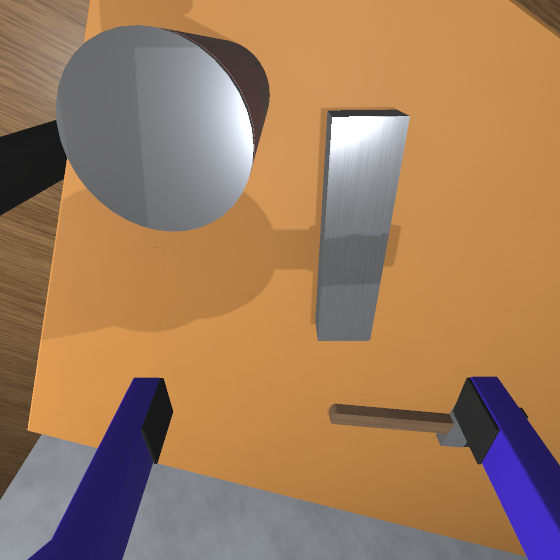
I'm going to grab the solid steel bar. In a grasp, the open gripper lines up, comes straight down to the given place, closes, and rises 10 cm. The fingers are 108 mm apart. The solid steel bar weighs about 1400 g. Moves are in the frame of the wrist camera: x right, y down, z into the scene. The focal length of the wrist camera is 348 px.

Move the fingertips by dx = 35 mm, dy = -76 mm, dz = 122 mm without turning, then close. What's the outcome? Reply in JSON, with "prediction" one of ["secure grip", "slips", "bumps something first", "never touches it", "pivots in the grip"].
{"prediction": "secure grip"}
